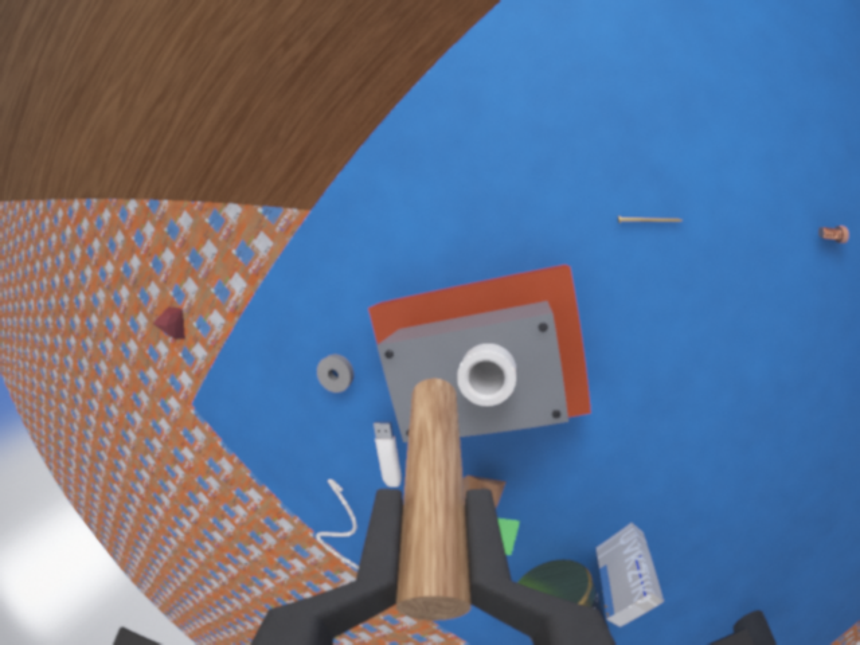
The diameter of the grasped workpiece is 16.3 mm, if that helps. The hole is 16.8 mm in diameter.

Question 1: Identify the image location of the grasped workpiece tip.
(434, 396)
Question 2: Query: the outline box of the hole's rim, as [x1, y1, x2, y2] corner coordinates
[467, 361, 504, 396]
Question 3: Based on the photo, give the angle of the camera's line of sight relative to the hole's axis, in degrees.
21°
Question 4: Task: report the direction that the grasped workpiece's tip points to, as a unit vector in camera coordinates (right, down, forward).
[0.01, -0.45, 0.90]
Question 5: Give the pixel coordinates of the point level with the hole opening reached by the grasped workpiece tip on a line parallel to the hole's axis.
(451, 366)
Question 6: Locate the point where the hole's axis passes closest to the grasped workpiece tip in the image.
(477, 413)
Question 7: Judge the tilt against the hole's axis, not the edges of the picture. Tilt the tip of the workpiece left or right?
Right
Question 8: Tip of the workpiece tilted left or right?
Left
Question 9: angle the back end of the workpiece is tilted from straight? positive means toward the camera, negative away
-10°
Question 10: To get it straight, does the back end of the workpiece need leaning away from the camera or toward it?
Toward the camera
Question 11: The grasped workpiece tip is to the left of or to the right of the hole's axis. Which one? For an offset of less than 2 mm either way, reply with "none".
Left
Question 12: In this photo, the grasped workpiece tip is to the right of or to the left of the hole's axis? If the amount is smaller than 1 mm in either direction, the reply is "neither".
Left
